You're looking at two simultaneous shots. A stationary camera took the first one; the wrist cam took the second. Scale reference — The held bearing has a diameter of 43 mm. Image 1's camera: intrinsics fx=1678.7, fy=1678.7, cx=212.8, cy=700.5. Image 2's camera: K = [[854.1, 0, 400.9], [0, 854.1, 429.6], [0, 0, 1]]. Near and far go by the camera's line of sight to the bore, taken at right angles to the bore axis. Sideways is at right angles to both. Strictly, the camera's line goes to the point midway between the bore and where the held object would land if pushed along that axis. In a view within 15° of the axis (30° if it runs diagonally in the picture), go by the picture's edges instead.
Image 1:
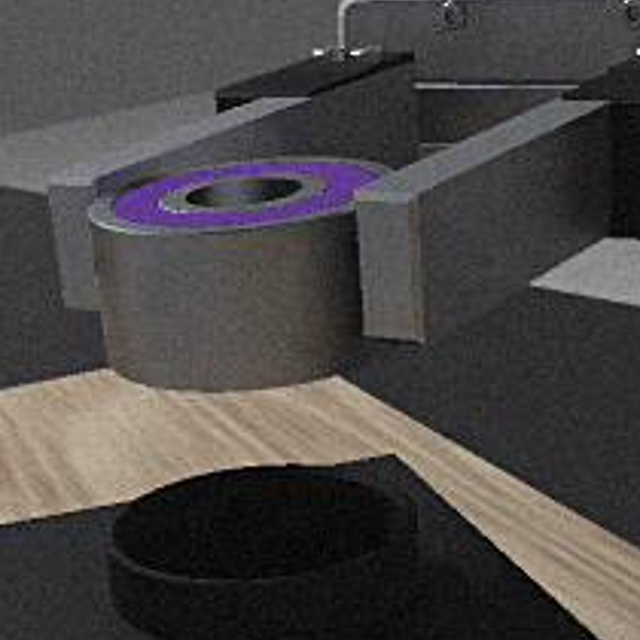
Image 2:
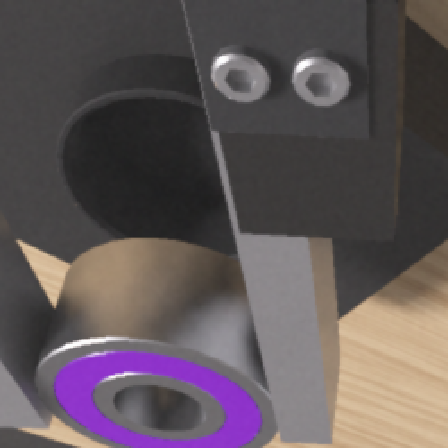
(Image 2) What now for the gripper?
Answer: Shift the held bearing 6 mm left and 2 mm toward the camera. Then slide it straight in.
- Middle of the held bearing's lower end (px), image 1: [257, 341]
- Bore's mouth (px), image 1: [259, 518]
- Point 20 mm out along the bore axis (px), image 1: [248, 393]
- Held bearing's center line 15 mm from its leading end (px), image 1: [247, 235]
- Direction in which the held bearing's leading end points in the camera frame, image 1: [0.11, 0.87, 0.48]
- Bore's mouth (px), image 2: [178, 189]
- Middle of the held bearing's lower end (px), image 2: [180, 315]
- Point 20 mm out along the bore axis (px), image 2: [159, 264]
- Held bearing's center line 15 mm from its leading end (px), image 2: [166, 381]
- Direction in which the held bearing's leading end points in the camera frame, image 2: [0.05, -0.87, 0.49]
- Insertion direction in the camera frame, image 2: [0.05, -0.86, 0.51]
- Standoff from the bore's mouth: 29 mm
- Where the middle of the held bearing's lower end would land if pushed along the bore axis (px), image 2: [206, 203]
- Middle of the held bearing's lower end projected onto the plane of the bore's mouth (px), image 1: [273, 532]
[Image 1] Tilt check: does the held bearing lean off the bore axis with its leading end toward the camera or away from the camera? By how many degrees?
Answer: 1.0 degrees away
